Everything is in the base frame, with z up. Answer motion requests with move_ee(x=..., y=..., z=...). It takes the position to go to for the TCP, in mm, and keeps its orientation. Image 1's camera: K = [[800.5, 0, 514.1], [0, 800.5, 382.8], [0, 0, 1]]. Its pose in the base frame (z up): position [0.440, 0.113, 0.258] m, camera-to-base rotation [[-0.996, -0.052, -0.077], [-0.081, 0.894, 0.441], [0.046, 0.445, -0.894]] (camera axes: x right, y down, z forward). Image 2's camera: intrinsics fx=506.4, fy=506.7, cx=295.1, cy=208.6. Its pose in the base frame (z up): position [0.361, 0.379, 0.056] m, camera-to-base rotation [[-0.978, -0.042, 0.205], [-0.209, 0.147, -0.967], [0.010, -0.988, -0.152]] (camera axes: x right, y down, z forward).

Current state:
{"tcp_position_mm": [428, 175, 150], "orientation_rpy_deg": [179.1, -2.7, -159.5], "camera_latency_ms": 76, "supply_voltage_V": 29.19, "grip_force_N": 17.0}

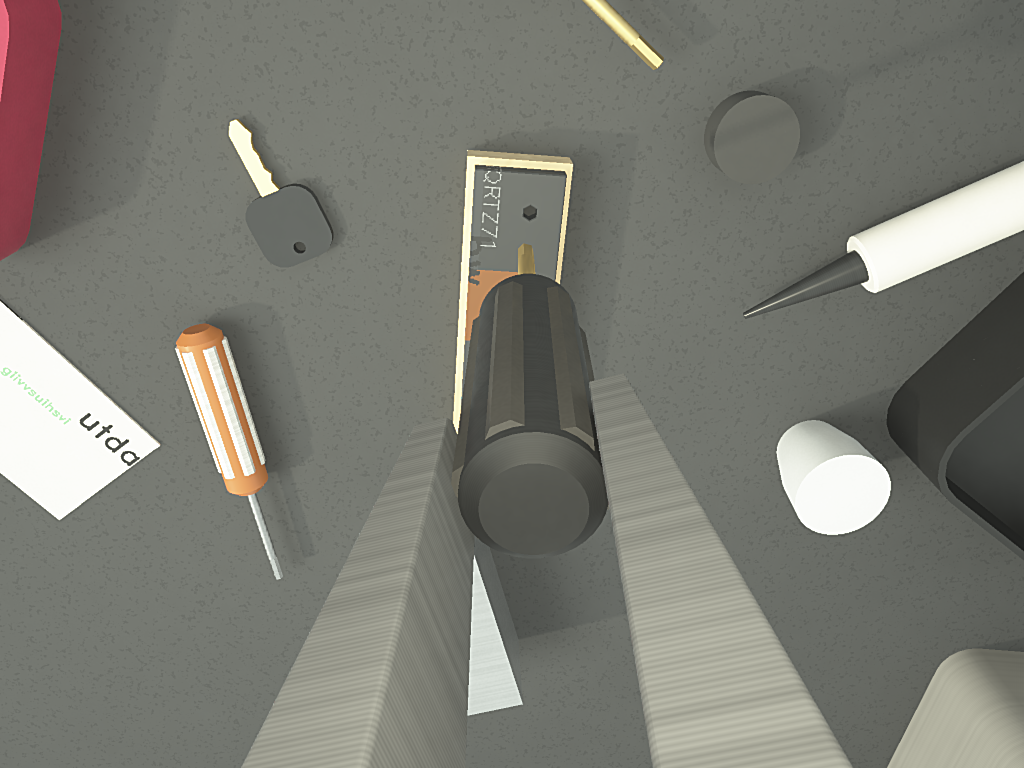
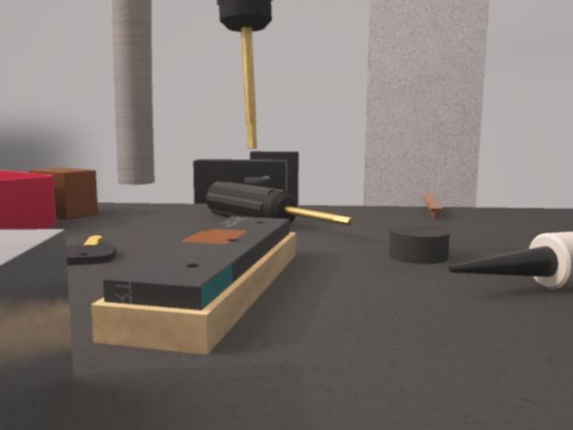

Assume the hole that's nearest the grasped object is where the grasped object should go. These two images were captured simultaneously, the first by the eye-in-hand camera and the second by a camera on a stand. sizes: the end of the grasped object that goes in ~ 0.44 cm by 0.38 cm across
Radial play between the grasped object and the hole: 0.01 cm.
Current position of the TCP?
[428, 175, 150]
